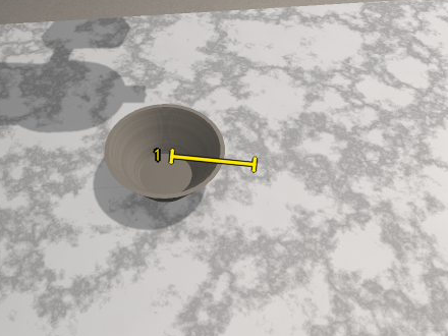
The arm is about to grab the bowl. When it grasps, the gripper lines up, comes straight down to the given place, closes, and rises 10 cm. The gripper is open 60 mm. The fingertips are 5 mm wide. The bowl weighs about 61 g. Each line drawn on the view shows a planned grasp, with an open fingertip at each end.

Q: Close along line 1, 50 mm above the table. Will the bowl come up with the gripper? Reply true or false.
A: false
